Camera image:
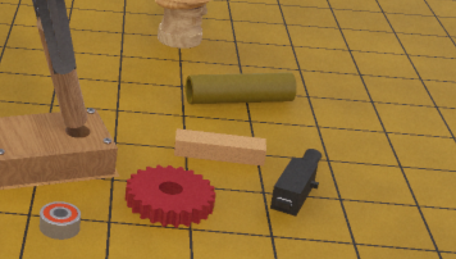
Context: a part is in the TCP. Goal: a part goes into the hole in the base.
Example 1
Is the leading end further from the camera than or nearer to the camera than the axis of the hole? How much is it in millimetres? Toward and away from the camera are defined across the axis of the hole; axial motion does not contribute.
Nearer, 1.3 mm

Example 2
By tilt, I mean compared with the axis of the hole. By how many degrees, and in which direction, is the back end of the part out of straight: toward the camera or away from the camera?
17°, toward the camera

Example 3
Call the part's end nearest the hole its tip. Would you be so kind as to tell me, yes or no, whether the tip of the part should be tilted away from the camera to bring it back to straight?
No

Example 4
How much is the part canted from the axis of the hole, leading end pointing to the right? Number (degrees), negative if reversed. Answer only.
13

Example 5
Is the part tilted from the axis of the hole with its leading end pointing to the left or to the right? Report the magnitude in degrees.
Right, 13°
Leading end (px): [75, 118]
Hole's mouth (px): [77, 130]
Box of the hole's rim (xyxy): [65, 124, 90, 138]
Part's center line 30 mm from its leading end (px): [67, 87]
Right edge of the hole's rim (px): [90, 132]
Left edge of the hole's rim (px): [65, 129]
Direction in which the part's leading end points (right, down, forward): [0.18, 0.67, 0.72]
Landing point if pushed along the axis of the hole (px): [74, 131]
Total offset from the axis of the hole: 2.6 mm
